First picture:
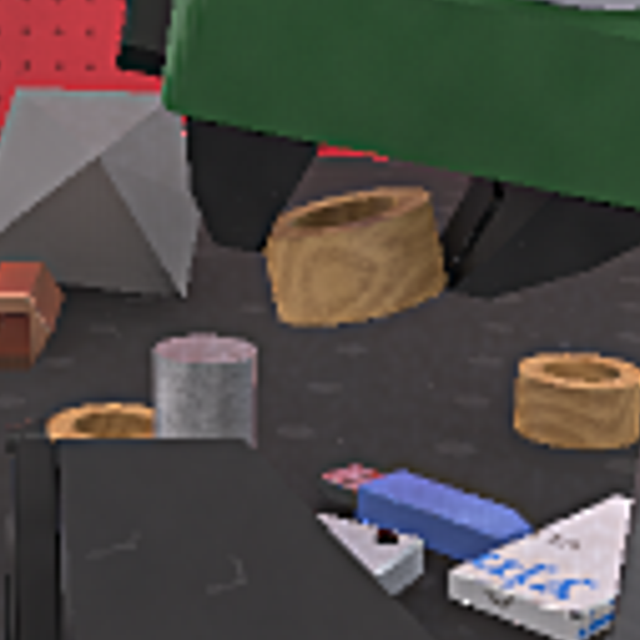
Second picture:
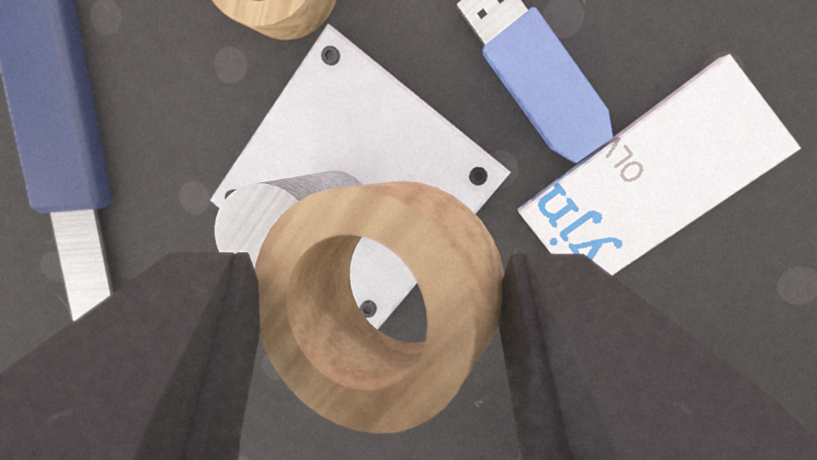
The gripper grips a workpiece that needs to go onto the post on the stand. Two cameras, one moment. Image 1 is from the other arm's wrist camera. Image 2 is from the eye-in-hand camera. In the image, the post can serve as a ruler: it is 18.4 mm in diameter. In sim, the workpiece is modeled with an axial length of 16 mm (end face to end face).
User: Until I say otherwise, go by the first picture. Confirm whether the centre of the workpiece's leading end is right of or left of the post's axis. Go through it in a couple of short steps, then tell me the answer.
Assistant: Leading end at (361, 298), post at (205, 349)
Gap along the axis ≈ 10.2 mm
Pushed straight on, it lands at (359, 353)
Its miss has a component of 153.9 px right
Scale that way ≈ 5.64 px/mm
Offset = 153.9 / 5.64 = 27.3 mm
Answer: Right
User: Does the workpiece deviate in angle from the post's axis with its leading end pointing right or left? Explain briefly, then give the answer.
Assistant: Leading end at (361, 298)
10 mm back along its center line: (350, 244)
If it were straight, that would be at (364, 242)
The difference has a component of 14.0 px left
At about 5.84 px/mm, that's 14.0 / 5.84 = 2.4 mm
Its back end leans asin(2.4 / 10) = 14° that way, so its leading end points right
Answer: Right
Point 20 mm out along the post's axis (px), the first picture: (207, 240)
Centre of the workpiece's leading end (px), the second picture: (405, 281)
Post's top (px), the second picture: (263, 235)
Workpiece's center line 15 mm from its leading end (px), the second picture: (355, 311)
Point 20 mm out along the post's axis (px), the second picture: (195, 263)
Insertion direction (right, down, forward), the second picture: [0.16, -0.18, 0.97]
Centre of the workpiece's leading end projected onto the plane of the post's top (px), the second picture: (415, 264)
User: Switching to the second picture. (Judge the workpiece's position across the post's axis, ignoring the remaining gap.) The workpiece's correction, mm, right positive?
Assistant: -27.0 mm
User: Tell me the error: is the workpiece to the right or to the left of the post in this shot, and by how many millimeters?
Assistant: To the right, 27.0 millimeters
